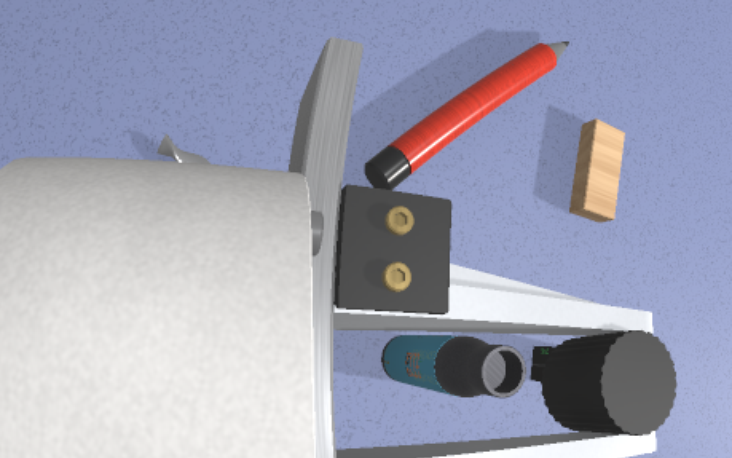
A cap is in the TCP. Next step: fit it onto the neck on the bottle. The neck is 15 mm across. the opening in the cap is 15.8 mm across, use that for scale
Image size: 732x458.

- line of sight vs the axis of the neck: 30°
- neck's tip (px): (504, 371)
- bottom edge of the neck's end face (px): (501, 398)
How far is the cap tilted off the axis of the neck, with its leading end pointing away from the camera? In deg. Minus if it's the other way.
1
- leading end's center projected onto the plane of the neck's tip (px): (490, 372)
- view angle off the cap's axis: 38°
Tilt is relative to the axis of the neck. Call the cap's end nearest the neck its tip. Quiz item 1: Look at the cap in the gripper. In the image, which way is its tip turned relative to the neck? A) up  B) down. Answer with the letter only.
B
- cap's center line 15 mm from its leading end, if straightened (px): (627, 390)
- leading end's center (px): (579, 384)
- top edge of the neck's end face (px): (508, 345)
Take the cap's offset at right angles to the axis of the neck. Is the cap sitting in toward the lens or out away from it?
in
